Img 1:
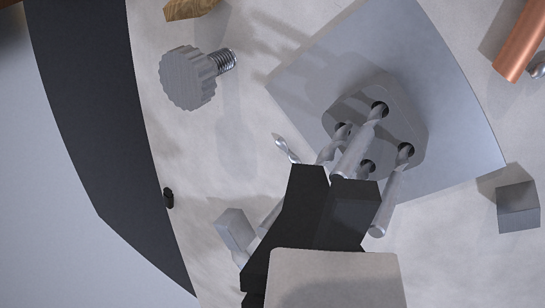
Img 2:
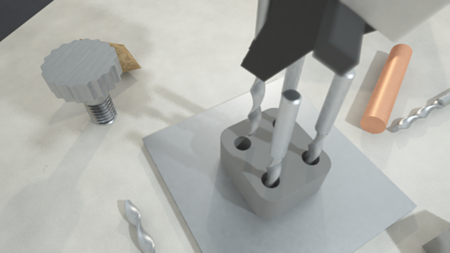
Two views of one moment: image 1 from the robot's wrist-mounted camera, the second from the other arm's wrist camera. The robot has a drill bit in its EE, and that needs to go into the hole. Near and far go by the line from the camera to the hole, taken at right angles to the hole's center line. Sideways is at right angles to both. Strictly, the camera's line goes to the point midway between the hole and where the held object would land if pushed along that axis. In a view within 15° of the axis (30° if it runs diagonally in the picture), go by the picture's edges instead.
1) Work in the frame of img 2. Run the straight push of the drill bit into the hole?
No. Shift the drill bit 5 mm left and 5 mm towards the camera. Then slide it straight in.

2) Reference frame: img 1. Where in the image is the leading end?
[348, 127]

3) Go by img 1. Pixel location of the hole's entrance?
[342, 130]

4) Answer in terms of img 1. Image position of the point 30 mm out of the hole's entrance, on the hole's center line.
[323, 154]

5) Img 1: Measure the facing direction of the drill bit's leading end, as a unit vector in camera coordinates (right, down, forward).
[0.53, -0.51, 0.68]

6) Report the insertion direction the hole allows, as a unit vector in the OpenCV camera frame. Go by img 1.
[0.52, -0.52, 0.68]

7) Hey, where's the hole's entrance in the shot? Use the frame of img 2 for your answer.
[242, 143]

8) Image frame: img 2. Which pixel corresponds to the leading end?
[252, 132]

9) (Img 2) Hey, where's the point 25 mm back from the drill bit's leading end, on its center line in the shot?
[255, 104]

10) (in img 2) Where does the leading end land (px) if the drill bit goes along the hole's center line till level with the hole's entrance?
[252, 137]

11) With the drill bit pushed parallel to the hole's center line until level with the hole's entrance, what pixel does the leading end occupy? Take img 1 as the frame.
[350, 123]
